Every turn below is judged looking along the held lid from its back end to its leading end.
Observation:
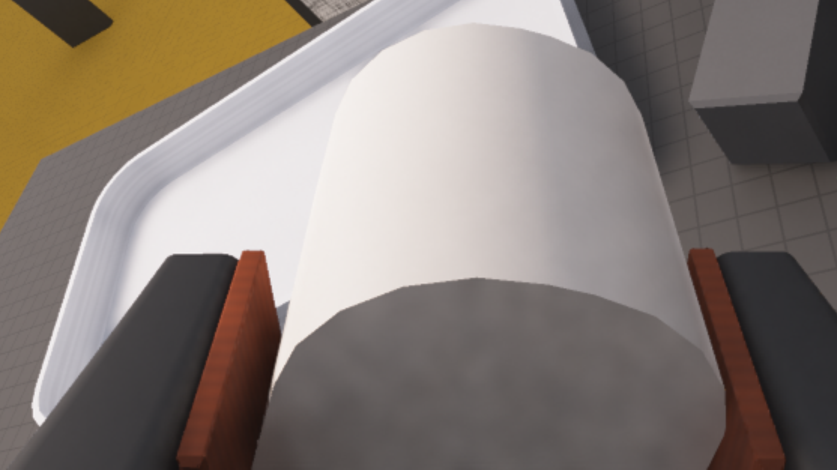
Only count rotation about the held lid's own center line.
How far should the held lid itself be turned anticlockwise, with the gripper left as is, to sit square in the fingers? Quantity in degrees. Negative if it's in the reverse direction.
17
